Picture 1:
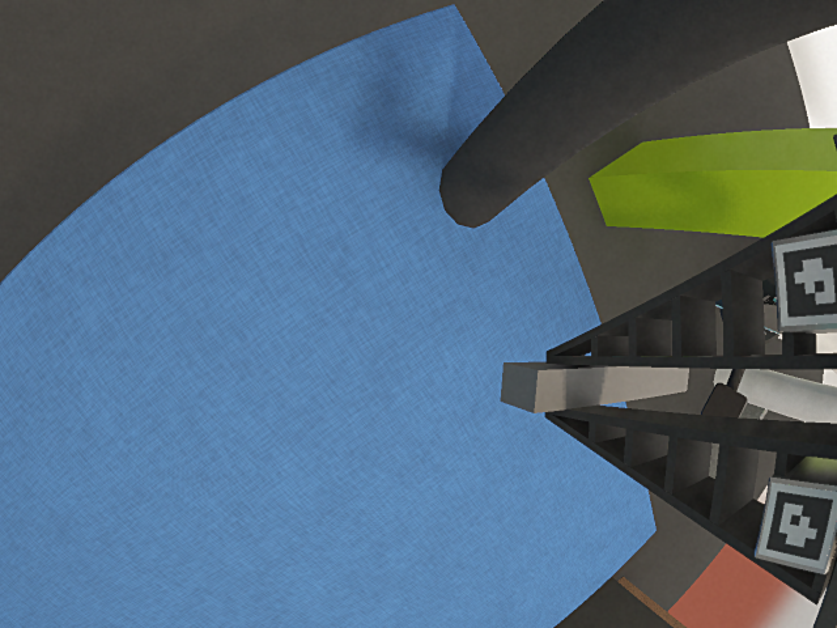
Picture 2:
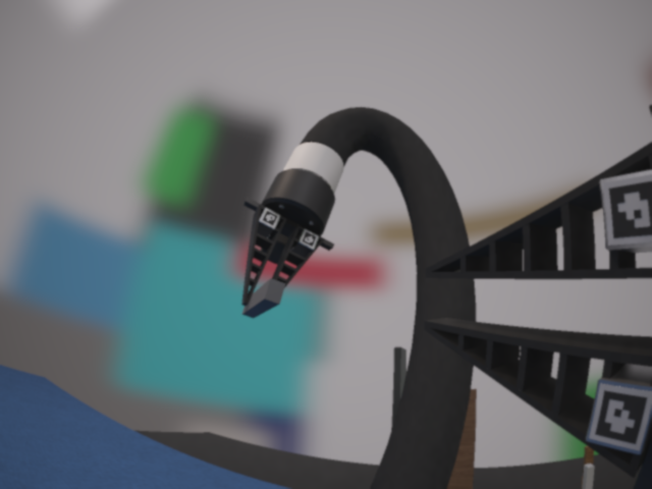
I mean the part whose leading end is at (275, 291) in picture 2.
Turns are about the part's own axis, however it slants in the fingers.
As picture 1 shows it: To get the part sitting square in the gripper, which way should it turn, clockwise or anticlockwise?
anticlockwise

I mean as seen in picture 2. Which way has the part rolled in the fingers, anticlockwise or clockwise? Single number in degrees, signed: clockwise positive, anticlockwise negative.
-6

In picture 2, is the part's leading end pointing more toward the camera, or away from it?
toward
